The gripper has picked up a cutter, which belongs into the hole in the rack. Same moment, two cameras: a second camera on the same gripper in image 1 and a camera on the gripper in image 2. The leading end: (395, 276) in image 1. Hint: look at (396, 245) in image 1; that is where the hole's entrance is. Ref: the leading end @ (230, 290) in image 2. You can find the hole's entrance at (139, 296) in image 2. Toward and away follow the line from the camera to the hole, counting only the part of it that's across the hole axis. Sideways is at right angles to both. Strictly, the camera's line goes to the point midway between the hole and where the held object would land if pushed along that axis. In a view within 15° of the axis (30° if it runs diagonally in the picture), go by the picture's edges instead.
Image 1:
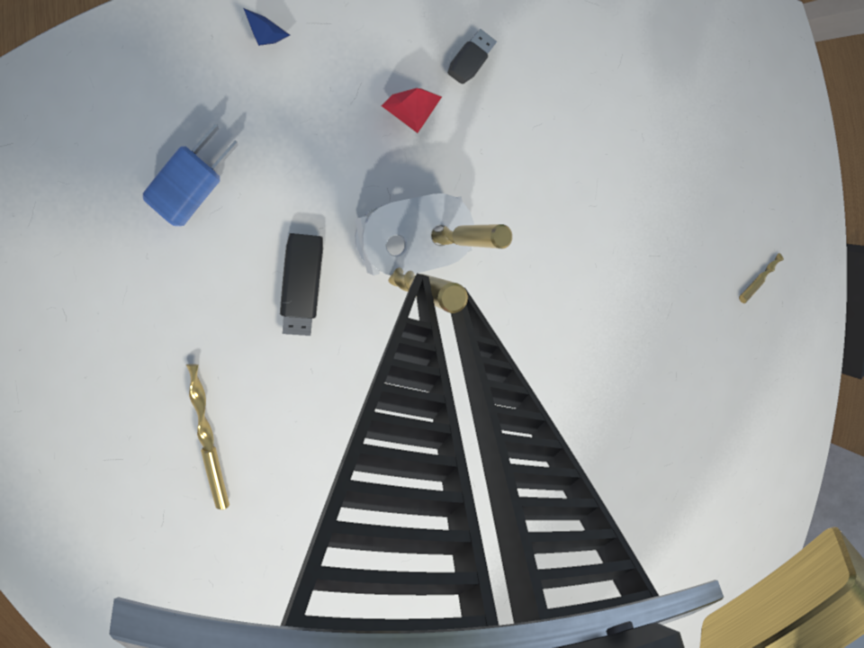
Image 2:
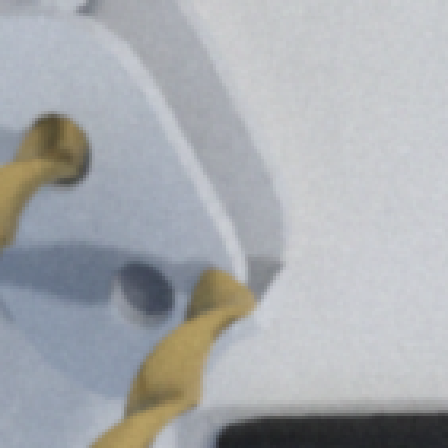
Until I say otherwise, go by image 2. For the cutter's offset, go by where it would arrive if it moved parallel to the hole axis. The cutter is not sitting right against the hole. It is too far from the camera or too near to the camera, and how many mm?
Too near to the camera, by 10.2 mm.

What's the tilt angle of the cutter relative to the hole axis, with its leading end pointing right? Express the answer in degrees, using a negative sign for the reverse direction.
-2

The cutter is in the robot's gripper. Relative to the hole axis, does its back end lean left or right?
Right

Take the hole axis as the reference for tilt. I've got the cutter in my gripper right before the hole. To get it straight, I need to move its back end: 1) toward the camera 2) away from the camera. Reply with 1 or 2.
1

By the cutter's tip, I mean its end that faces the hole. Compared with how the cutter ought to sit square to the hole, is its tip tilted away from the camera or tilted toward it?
Toward it
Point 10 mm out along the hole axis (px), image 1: (402, 246)
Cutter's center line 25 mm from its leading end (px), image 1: (408, 280)
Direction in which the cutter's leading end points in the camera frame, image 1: [-0.27, -0.18, 0.95]
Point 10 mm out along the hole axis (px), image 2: (112, 331)
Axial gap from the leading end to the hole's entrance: 2.0 mm
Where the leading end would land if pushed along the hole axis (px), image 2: (235, 283)
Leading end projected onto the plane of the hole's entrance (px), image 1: (394, 275)
